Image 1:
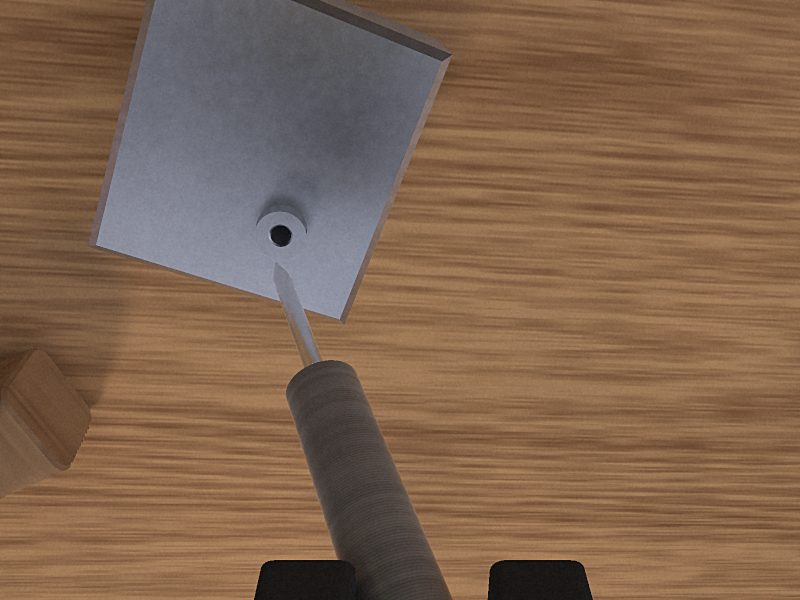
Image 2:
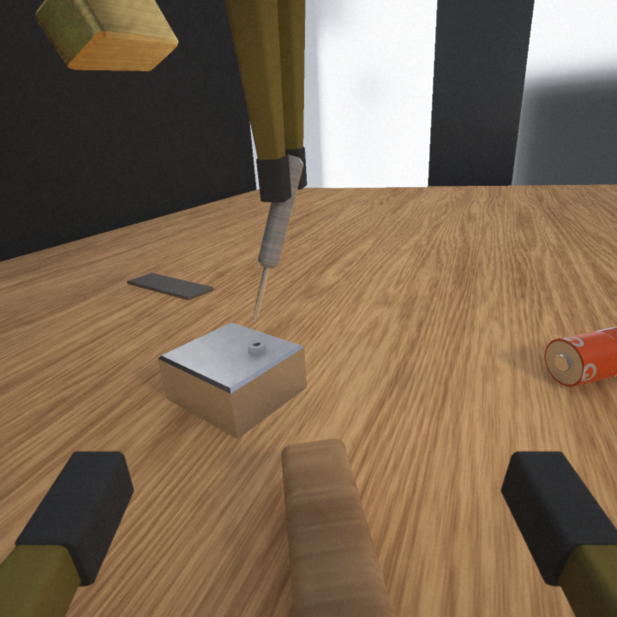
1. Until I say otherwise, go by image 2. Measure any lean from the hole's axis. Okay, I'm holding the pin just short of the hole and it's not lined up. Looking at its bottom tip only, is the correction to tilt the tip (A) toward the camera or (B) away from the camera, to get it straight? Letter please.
B
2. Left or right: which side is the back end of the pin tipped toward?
Right
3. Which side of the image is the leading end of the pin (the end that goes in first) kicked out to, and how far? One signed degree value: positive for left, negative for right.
19°
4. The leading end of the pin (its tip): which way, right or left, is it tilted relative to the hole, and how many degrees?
Left, 19°
